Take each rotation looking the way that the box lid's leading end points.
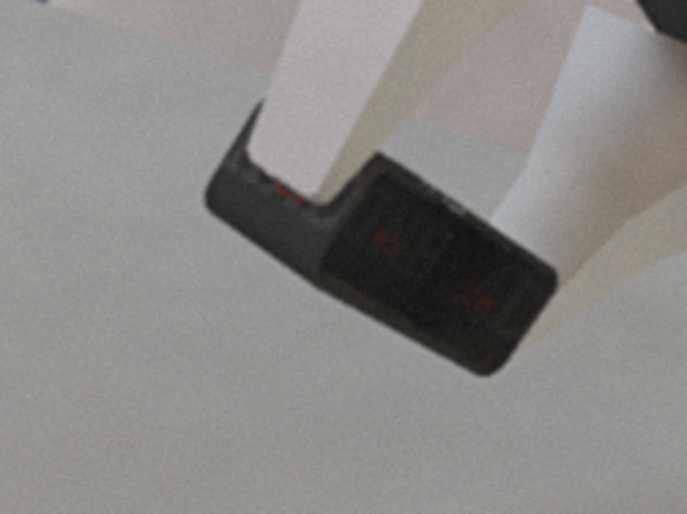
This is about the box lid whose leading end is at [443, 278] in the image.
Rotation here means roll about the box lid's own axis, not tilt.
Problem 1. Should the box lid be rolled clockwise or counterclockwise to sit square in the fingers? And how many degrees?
counterclockwise, 8°
